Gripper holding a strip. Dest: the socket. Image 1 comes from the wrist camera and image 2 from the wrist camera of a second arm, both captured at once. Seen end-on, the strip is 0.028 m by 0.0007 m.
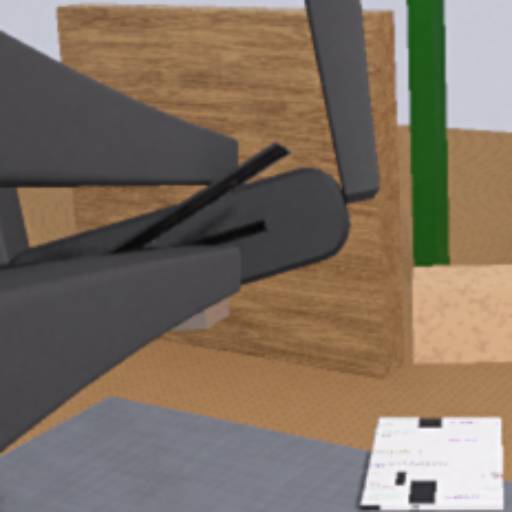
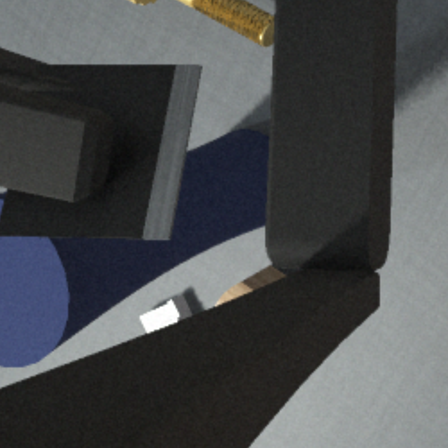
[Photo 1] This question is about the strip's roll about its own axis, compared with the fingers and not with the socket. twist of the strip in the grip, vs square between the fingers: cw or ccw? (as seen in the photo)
ccw
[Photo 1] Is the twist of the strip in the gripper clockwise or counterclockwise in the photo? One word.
counterclockwise
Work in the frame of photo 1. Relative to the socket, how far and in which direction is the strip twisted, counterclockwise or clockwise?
It's twisted 17° counterclockwise.
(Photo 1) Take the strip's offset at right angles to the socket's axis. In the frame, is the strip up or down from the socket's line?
It's up from the line in the frame.
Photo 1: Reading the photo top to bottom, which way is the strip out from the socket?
Toward the top
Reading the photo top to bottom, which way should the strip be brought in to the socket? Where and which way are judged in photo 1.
Toward the bottom
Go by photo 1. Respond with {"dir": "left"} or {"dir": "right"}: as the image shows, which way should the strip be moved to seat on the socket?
{"dir": "left"}
